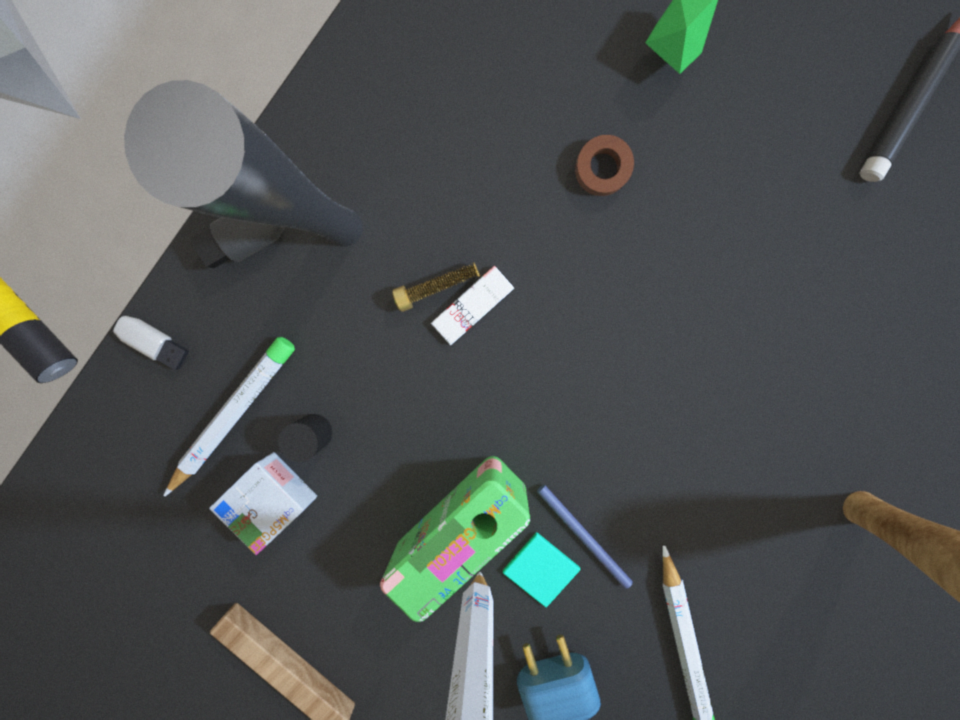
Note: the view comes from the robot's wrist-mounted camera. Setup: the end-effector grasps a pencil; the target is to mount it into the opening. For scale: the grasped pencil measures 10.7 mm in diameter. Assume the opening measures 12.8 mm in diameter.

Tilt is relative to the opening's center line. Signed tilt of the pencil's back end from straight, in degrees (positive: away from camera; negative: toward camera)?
-7°
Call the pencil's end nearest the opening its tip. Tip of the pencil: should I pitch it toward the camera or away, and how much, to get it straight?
Toward, 7°
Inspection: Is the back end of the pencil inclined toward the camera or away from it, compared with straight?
The back end is inclined 7° toward the camera.
